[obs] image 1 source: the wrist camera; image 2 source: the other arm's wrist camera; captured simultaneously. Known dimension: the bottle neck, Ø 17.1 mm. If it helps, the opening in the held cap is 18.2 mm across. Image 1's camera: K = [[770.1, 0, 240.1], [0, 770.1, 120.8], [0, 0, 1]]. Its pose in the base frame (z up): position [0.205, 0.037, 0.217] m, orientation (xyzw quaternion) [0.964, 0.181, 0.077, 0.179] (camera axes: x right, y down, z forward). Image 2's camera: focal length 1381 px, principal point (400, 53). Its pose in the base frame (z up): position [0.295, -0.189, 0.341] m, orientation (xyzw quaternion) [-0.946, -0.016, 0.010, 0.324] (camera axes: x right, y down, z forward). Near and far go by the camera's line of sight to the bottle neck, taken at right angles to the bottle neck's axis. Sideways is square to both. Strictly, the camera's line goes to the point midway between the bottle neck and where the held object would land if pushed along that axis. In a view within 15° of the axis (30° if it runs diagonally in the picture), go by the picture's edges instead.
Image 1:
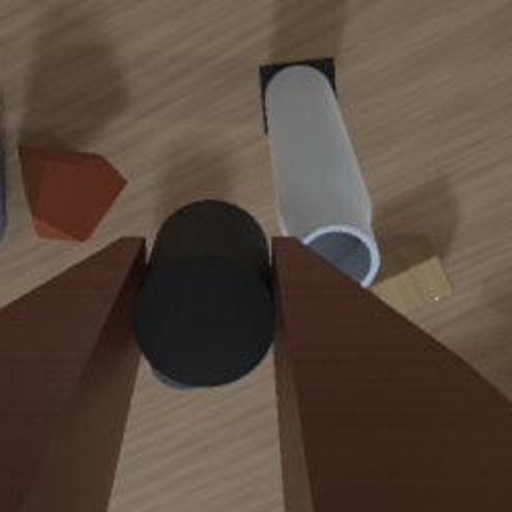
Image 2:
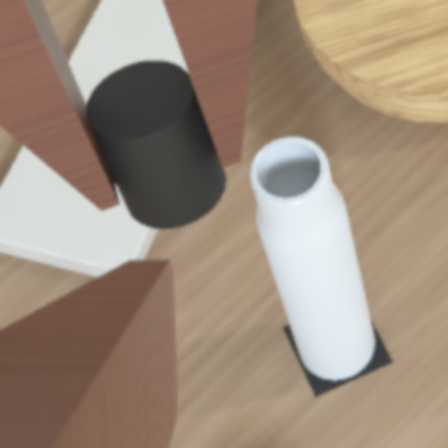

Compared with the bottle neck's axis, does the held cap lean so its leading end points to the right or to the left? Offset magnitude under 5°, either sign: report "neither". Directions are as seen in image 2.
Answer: neither

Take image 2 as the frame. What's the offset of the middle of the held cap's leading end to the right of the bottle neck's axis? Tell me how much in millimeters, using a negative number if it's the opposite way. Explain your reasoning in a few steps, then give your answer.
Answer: Leading end at (176, 189), bottle neck at (288, 169)
Gap along the axis ≈ 2.2 mm
Pushed straight on, it lands at (178, 194)
Its miss has a component of 112.4 px to the left
Scale that way ≈ 4.7 px/mm
Offset = 112.4 / 4.7 = 23.9 mm
Answer: -23.9

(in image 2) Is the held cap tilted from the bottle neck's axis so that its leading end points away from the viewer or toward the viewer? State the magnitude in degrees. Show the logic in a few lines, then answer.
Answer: If it were straight, the held cap would be seen about 33° from end-on
It's seen about 44° from end-on
Its tail end leans 44 - 33 = 11° away from the viewer, so its leading end points toward the viewer
Answer: toward, 11°
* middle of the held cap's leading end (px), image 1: (211, 255)
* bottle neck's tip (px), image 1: (335, 262)
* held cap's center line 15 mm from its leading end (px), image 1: (207, 287)
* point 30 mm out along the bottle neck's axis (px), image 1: (358, 367)
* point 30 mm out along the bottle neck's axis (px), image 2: (267, 91)
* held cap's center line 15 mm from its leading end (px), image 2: (157, 142)
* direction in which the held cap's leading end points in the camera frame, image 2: [0.15, 0.72, 0.68]
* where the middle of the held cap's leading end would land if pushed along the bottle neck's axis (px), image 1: (211, 248)
